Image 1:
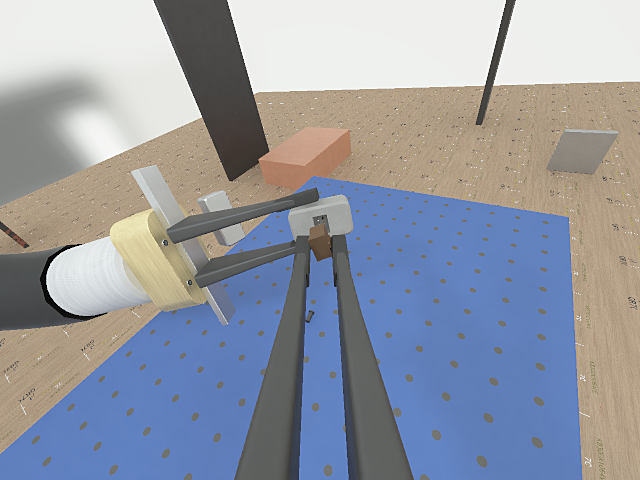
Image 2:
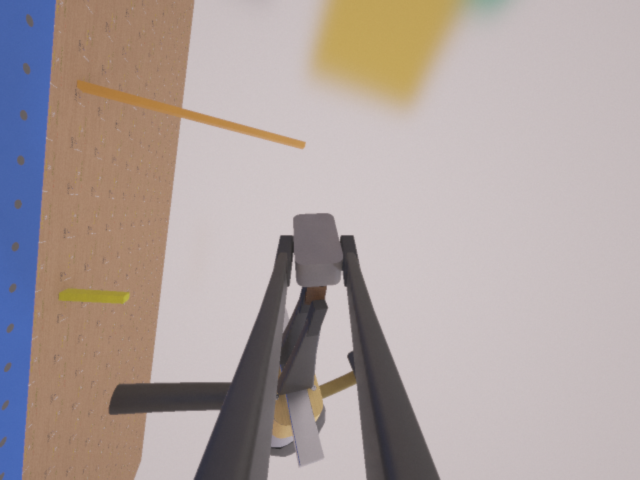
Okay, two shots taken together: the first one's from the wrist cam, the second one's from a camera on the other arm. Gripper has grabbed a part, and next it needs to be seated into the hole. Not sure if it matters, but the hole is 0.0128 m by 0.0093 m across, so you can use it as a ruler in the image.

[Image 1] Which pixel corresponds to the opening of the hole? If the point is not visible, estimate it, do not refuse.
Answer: [321, 224]
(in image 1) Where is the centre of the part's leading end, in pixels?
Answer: [320, 234]
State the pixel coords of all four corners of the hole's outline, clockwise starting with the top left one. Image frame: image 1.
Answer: [312, 217], [326, 214], [330, 232], [316, 235]
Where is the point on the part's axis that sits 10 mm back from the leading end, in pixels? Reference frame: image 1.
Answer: [320, 242]
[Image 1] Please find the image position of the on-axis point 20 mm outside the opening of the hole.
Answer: [321, 236]
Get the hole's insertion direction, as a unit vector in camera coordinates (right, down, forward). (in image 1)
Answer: [0.01, -0.42, 0.91]
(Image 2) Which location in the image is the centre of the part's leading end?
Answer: [317, 283]
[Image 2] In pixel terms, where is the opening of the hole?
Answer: [314, 259]
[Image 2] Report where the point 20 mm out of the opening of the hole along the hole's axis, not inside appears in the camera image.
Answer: [314, 282]
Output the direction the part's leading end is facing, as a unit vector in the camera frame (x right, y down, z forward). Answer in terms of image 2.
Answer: [0.09, -0.75, -0.65]
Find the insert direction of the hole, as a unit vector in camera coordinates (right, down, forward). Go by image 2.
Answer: [0.01, -0.74, -0.67]
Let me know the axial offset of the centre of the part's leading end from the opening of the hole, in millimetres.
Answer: 20.8 mm
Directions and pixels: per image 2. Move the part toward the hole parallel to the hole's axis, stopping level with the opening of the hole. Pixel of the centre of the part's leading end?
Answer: [317, 259]
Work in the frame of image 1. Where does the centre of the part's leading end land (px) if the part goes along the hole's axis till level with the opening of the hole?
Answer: [320, 222]
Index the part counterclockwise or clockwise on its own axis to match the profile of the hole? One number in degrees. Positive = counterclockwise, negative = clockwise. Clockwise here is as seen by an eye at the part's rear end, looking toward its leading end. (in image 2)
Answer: -8
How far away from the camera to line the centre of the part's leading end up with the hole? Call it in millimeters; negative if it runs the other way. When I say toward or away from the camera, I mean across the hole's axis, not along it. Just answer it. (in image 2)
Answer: +0.1
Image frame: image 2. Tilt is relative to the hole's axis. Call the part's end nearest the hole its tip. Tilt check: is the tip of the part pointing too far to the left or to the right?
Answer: right
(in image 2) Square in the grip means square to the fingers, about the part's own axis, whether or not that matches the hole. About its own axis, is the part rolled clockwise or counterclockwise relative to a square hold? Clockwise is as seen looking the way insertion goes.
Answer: Counterclockwise
